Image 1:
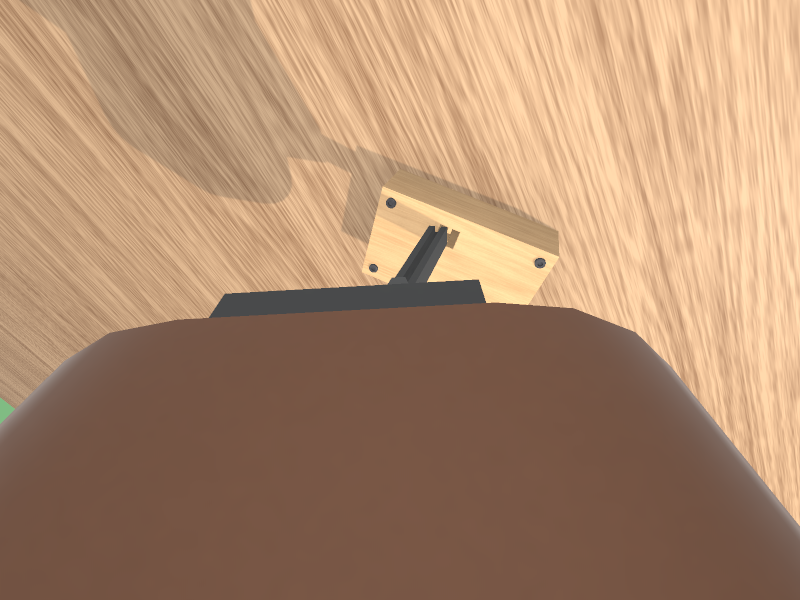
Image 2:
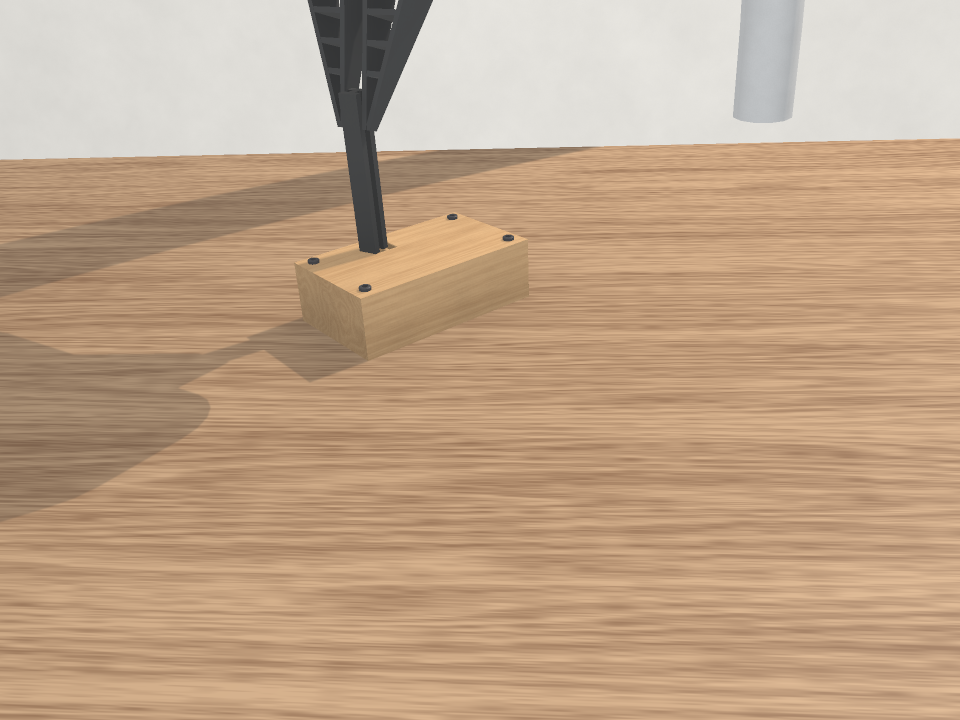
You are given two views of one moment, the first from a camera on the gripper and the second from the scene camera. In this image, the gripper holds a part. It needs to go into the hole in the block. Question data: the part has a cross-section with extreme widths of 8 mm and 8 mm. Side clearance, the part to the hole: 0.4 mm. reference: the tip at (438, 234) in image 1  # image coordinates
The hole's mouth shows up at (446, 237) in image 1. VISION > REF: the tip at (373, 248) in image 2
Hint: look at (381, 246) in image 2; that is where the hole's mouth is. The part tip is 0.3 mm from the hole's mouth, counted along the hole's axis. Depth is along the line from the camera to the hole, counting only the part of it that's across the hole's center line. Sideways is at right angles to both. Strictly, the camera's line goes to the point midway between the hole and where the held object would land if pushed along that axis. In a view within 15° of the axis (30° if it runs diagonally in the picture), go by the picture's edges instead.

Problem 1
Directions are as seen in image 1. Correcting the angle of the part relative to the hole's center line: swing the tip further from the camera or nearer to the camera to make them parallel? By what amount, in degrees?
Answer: 1° further
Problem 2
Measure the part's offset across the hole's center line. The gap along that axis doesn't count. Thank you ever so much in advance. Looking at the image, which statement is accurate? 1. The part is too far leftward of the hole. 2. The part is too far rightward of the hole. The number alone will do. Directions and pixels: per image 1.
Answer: 1
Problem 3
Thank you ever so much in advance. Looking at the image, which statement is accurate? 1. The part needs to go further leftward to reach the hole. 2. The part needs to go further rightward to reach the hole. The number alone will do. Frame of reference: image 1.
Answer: 2
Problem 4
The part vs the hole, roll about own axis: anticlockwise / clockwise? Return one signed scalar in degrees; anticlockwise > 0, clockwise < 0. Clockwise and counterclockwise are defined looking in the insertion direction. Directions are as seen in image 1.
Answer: 19
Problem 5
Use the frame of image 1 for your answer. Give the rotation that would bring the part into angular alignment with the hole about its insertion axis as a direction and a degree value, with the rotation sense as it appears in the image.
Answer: clockwise 19 deg
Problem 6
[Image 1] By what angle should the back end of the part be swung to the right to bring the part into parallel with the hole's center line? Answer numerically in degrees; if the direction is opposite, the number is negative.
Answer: 1
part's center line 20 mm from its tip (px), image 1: (425, 256)
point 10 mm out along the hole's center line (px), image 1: (441, 247)
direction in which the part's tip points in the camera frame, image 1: [0.33, -0.56, 0.76]
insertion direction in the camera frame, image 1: [0.30, -0.57, 0.77]
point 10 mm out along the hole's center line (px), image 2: (378, 222)
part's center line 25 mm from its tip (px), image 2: (366, 188)
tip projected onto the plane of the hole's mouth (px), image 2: (373, 249)
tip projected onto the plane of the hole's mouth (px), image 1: (438, 234)
